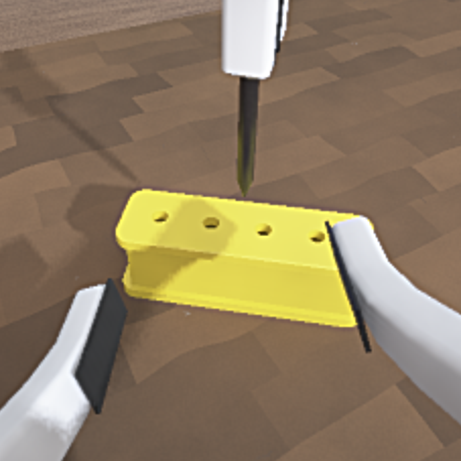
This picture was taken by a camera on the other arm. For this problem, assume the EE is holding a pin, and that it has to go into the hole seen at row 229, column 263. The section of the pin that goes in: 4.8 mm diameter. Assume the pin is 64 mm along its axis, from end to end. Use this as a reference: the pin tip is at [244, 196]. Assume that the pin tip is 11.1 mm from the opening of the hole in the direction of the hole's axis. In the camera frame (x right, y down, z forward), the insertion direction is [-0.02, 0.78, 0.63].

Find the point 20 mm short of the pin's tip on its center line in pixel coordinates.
[246, 143]

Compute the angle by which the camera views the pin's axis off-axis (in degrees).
43°

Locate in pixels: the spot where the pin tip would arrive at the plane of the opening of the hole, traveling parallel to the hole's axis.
[242, 224]

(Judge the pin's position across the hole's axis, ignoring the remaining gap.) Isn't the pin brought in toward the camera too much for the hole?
No

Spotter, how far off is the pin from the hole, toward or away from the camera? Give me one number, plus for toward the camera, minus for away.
-1.4 mm

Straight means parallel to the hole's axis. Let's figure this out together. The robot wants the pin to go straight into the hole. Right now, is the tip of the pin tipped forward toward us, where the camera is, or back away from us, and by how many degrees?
Back away from us, 6 degrees.

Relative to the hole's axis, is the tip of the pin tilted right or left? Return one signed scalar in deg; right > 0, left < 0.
1

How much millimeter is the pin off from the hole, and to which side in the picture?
6.3 mm to the left

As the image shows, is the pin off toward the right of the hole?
No
